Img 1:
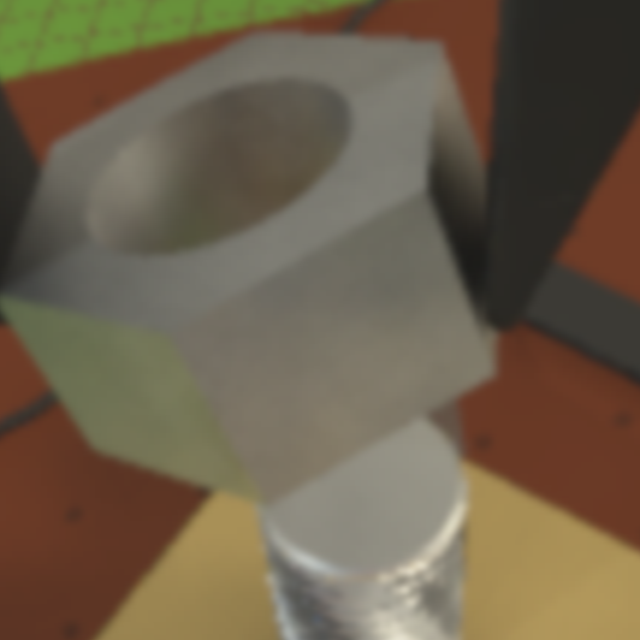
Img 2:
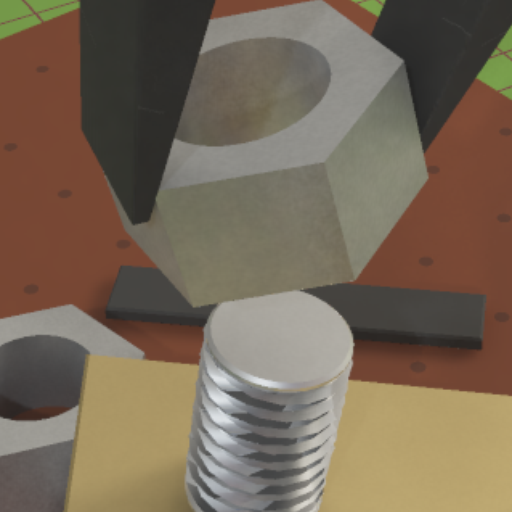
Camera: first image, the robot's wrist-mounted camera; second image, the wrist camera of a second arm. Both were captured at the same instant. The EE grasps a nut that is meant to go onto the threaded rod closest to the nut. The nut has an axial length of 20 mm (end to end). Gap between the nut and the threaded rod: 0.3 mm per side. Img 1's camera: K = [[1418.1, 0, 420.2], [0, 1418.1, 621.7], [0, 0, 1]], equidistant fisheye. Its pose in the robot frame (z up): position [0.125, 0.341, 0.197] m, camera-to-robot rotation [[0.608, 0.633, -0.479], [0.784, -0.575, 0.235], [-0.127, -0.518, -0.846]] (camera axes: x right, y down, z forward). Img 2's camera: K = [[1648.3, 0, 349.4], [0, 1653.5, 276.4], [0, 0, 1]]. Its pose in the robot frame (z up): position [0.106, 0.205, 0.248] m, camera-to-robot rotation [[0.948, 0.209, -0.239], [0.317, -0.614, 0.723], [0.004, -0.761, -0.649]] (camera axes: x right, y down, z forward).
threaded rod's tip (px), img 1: (361, 482)
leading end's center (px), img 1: (300, 331)
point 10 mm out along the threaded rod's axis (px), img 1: (358, 430)
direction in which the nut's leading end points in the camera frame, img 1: [0.29, 0.58, 0.76]
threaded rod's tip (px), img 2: (280, 333)
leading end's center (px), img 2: (275, 205)
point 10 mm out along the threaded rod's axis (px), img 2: (289, 284)
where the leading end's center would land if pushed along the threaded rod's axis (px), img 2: (253, 341)
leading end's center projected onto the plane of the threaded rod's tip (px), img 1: (316, 481)

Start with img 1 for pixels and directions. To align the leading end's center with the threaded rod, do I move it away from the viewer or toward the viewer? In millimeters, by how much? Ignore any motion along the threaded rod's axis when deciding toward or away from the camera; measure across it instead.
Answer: toward, 1 mm

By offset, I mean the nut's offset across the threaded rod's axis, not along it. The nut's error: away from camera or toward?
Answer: Away from the camera.

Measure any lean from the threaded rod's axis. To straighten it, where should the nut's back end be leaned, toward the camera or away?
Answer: It should be leaned toward the camera.

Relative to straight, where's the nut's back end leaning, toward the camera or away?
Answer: It's leaning away from the camera.

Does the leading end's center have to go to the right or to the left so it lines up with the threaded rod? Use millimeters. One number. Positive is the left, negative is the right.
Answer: -5

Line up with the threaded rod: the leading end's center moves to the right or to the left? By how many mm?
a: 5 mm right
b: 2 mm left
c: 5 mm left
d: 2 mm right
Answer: a

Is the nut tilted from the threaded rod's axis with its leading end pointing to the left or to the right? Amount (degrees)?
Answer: right, 16.1 degrees

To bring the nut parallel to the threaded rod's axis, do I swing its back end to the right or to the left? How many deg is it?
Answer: right, 16.1 degrees
